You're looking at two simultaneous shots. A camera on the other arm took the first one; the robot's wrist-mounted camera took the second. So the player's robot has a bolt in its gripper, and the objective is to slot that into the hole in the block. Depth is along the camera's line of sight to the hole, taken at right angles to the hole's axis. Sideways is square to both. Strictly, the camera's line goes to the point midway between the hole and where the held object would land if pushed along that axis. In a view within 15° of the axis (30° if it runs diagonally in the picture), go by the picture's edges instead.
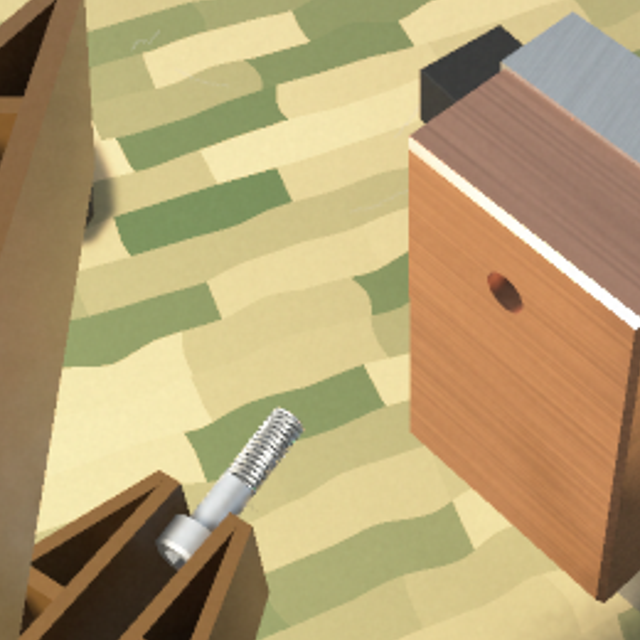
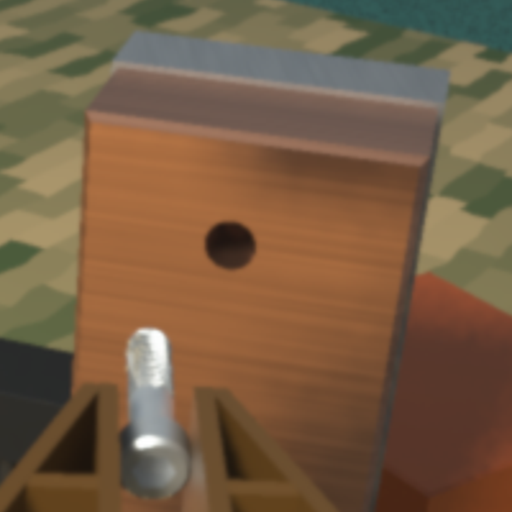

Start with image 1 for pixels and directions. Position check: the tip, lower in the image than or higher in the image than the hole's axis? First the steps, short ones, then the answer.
Tip at (289, 419), hole at (505, 293)
Gap along the axis ≈ 29.3 mm
Pushed straight in, it lands at (488, 267)
Its miss has a component of 30.4 px toward the top of the picture
Scale that way ≈ 9.0 px/mm
Offset = 30.4 / 9.0 = 3.4 mm
Final answer: Higher
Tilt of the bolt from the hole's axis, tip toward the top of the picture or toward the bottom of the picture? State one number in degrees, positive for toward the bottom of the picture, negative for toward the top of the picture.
-14
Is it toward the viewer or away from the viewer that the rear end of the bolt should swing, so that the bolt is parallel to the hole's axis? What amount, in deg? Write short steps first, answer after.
If it were straight, the bolt would be seen about 71° from end-on
It's seen about 69° from end-on
Its rear end leans 71 - 69 = 2° toward the viewer, so its tip points away from the viewer
Final answer: 2° away
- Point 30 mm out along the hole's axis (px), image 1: (302, 450)
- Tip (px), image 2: (148, 346)
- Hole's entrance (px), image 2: (230, 245)
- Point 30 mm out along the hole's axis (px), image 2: (175, 375)
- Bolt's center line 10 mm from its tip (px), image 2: (151, 409)
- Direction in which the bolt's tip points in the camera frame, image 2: [-0.01, -0.60, 0.80]
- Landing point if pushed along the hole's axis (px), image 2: (206, 223)
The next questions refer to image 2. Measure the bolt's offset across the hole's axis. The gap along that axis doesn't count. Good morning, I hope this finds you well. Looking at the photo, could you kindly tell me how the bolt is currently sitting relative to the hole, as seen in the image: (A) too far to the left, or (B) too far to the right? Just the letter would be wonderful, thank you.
A
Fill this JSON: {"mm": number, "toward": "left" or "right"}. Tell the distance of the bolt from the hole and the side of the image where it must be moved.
{"mm": 3.2, "toward": "right"}
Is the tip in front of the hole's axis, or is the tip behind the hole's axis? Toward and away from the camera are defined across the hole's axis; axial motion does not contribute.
In front
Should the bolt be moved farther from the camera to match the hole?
Yes
